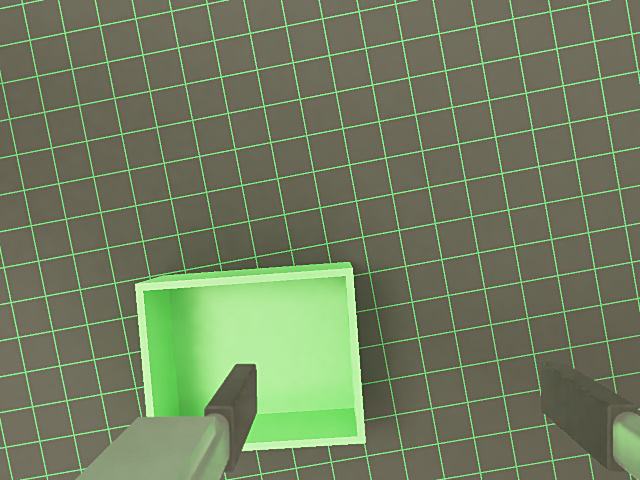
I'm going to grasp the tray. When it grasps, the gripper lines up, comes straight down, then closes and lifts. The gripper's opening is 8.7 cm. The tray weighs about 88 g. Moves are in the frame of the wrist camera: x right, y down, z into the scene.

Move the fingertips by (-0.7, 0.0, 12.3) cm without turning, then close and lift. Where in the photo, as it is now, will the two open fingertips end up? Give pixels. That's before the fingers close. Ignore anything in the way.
(273, 320) and (425, 319)

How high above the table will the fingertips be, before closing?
2.5 cm

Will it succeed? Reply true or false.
true
